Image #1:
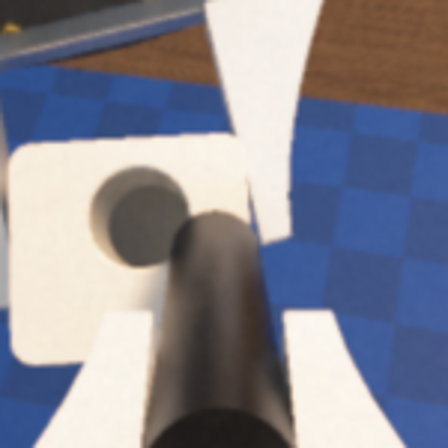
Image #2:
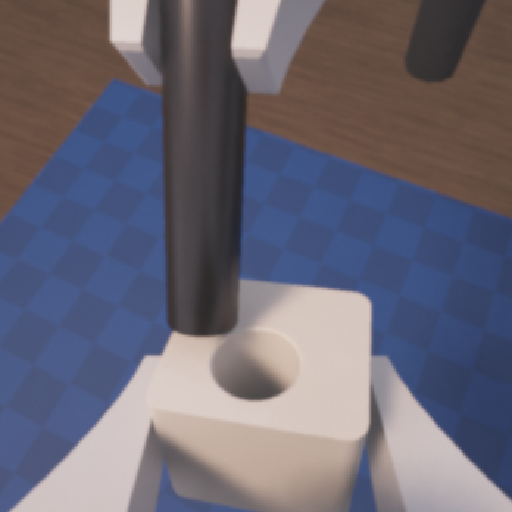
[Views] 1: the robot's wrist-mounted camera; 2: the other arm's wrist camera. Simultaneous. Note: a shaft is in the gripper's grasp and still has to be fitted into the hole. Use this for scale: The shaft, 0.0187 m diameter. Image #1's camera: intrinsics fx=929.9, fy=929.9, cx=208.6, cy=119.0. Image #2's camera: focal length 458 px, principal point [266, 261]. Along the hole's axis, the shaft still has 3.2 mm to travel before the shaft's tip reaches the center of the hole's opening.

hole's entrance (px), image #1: [138, 217]
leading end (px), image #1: [215, 252]
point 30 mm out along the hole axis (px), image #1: [124, 205]
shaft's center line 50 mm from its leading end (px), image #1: [217, 346]
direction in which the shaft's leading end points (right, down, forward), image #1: [0.00, -0.15, 0.99]
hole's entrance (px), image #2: [256, 361]
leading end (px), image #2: [202, 319]
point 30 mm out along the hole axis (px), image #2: [252, 269]
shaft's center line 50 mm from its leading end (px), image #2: [204, 121]
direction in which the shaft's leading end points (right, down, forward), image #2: [-0.06, 0.93, 0.36]
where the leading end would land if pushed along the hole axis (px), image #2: [204, 327]
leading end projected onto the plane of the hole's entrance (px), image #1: [215, 253]

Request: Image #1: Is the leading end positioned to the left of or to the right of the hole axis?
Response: right

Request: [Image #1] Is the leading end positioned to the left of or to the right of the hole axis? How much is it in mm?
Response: right, 16.5 mm

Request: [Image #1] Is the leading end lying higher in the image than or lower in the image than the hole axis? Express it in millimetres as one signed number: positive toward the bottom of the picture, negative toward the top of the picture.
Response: +7.6

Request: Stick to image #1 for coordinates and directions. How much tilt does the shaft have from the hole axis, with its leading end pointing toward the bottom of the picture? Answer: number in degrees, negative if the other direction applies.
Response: -18.8
